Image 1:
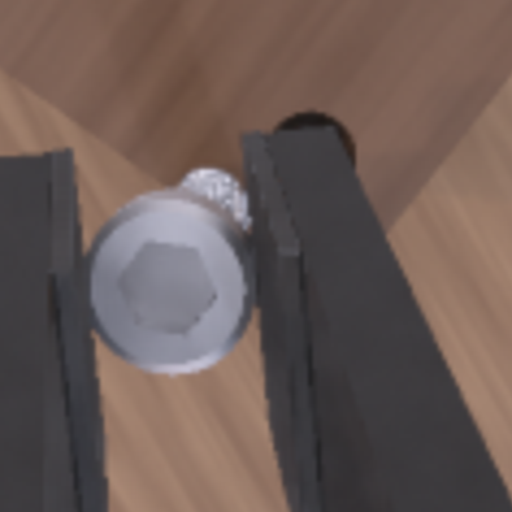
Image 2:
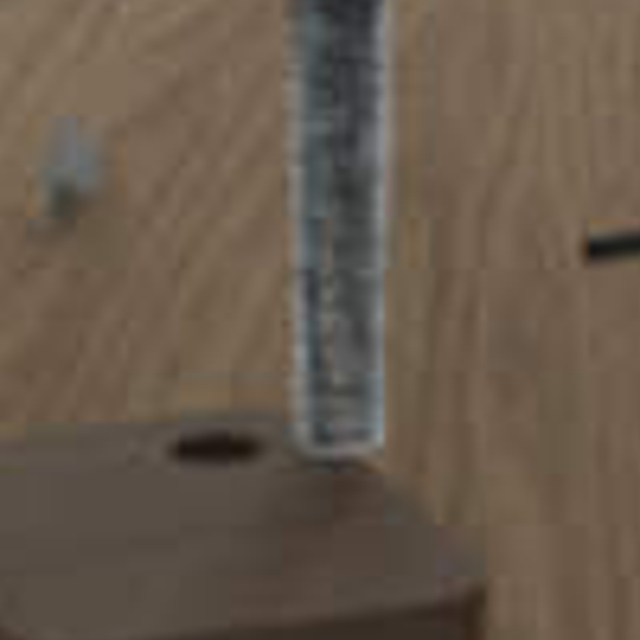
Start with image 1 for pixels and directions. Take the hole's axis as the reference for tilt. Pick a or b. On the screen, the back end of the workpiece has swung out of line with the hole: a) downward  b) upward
b
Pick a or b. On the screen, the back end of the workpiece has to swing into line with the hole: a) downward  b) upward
a
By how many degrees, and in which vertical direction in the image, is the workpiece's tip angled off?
9° down
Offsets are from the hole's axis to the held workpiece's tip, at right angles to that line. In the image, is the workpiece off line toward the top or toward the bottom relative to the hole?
Toward the bottom
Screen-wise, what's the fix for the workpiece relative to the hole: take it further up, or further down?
Take it further up on the screen.
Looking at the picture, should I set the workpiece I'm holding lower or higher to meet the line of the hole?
higher
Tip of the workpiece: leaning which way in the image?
Right
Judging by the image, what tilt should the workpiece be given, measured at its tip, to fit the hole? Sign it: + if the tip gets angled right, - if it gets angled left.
-5°
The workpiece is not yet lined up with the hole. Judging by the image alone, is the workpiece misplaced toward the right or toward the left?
Toward the left
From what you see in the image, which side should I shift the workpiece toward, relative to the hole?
The right
